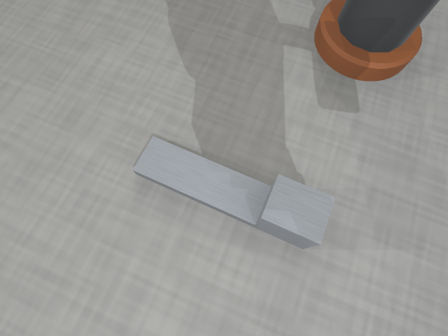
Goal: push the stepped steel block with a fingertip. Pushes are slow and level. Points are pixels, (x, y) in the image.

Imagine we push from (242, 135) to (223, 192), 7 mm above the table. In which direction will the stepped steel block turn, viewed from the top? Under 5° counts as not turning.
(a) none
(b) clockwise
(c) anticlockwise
c
